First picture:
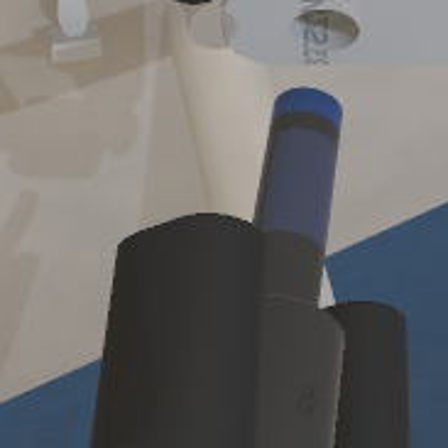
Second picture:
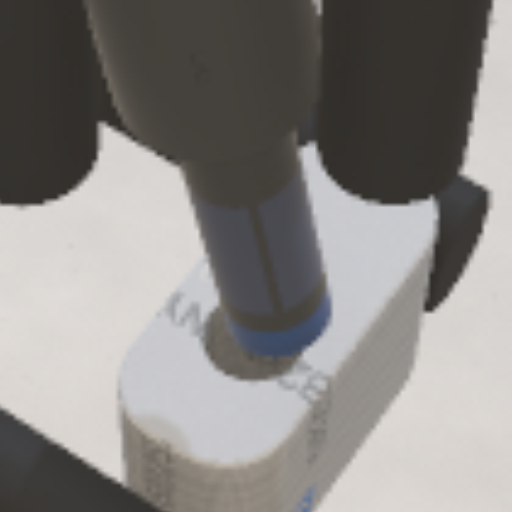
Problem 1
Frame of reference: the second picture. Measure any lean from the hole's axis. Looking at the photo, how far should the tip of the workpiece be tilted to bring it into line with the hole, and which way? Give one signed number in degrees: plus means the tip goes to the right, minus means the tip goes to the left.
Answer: -9°
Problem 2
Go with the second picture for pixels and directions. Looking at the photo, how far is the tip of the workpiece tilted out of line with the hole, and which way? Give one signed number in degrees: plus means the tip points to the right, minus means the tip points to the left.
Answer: 9°
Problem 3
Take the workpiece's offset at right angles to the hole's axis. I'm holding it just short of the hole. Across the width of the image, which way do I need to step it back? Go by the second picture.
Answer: To the left.
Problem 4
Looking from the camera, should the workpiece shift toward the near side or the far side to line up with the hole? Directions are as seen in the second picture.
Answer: Far side
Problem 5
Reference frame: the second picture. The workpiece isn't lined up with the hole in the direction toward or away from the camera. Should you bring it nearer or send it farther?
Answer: Farther
